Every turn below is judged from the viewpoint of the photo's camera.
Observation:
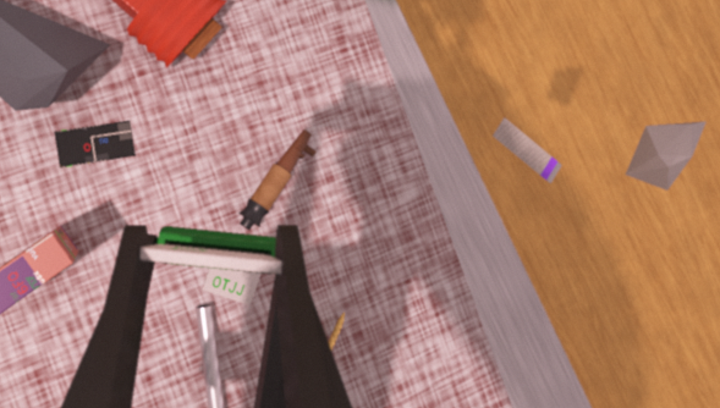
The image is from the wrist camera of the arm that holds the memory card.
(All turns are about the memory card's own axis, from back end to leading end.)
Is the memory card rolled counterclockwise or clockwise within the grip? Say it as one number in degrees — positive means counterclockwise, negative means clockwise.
-6

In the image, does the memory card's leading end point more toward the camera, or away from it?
Away
